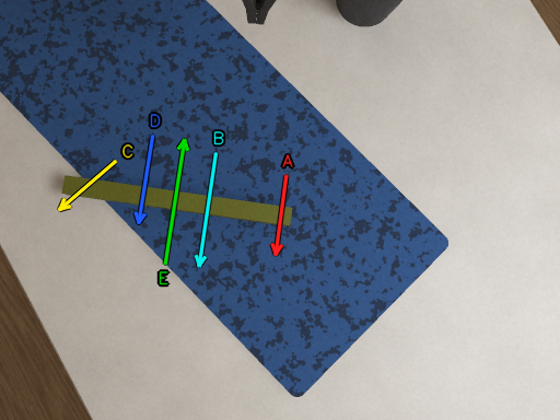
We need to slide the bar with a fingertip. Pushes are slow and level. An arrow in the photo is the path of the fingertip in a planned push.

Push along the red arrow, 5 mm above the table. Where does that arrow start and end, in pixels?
From (286, 176) to (275, 253)

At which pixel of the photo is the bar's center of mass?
(177, 201)

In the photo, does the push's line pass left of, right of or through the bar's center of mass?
Right of it

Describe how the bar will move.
It slides, and turns clockwise by about 20° (seen from above).
